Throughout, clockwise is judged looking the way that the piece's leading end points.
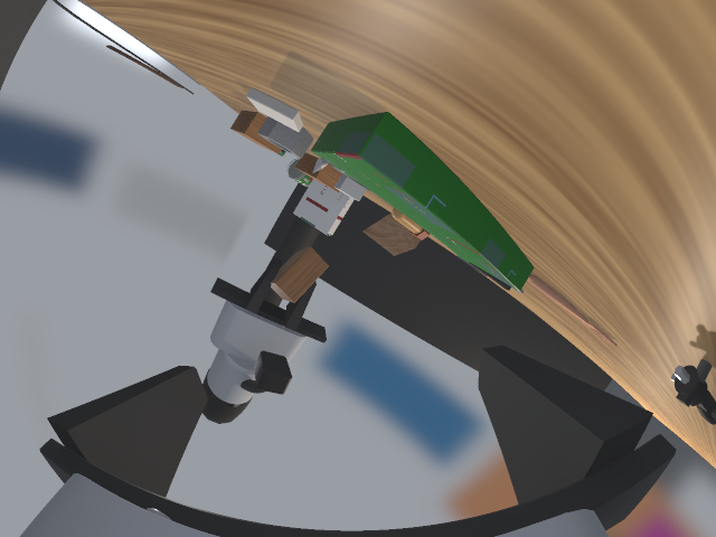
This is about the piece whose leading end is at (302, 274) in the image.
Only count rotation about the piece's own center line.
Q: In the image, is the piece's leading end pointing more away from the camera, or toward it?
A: Toward
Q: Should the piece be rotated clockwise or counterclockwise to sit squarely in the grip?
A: Clockwise
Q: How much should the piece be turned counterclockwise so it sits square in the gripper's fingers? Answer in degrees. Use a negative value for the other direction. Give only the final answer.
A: -19
